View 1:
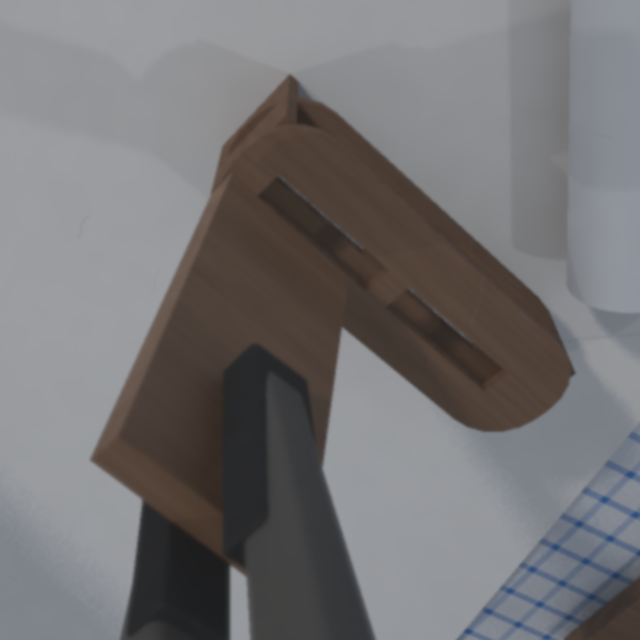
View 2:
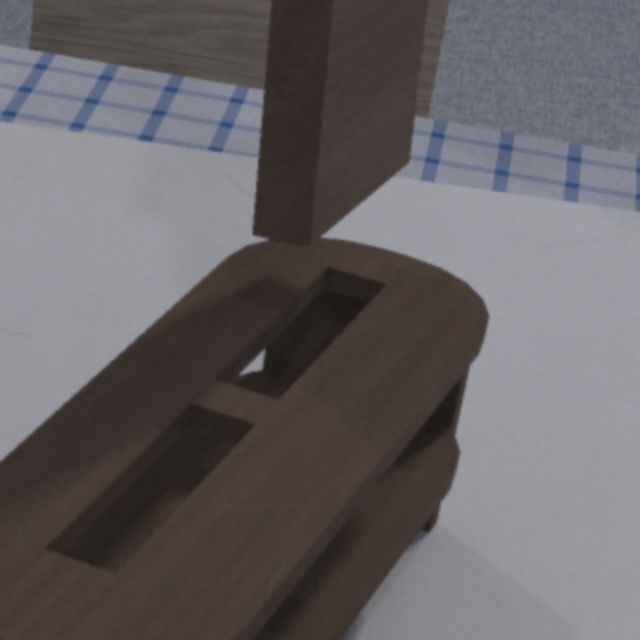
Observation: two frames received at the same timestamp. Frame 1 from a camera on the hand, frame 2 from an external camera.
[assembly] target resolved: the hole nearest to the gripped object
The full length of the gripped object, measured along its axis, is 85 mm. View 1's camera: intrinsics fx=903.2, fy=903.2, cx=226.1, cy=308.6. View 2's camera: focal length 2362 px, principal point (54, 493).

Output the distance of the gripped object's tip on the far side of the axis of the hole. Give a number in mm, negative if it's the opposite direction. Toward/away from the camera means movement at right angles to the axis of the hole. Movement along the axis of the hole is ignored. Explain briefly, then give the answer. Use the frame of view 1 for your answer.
View 1: tip at (280, 235), hole at (323, 234)
View 2: tip at (334, 198), hole at (304, 329)
Let g be the gap along the axis, d the offset away from view 1's camera, and s the offset to the right in view 1
s ≈ -9.5 mm
In view 1 it looks 0.0 mm out along the axis: 0.44 g + 0.9 d + 0.05 s = 0.0
In view 2 it looks 15.5 mm out along the axis: 0.9 g - 0.19 d - 0.4 s = 15.5
Solving: g = 11.9 mm, d = -5.3 mm
=> -5.3
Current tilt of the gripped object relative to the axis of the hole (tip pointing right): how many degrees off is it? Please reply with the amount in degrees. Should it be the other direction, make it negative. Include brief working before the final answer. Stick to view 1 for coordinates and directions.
Tip at (280, 235)
50 mm back along its center line: (242, 371)
If it were straight, that would be at (270, 366)
The difference has a component of 28.4 px left
At about 5.9 px/mm, that's 28.4 / 5.9 = 4.8 mm
Its back end leans asin(4.8 / 50) = 6° that way, so its tip points right
=> 6
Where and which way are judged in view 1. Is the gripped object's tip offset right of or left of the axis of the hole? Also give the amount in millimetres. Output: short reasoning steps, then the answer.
Tip at (280, 235), hole at (323, 234)
Gap along the axis ≈ 12.0 mm
Pushed straight in, it lands at (282, 212)
Its miss has a component of 41.8 px left
Scale that way ≈ 4.39 px/mm
Offset = 41.8 / 4.39 = 9.5 mm
=> Left, 9.5 mm
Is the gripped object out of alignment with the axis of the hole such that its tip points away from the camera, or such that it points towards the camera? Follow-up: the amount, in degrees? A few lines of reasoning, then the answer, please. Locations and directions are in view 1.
Tip at (280, 235)
50 mm back along its center line: (242, 371)
If it were straight, that would be at (270, 366)
The difference has a component of 6.9 px away from the camera
At about 4.86 px/mm, that's 6.9 / 4.86 = 1.4 mm
Its back end leans asin(1.4 / 50) = 2° that way, so its tip points towards the camera
=> Towards, 2 deg
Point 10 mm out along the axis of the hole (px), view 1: (324, 254)
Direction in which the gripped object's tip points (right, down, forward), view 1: [0.18, -0.53, 0.83]
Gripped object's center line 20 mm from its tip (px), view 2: (351, 29)
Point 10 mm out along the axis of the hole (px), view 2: (317, 251)
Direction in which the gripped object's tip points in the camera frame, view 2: [-0.04, 0.90, 0.44]
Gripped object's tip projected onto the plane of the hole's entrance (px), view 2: (318, 290)
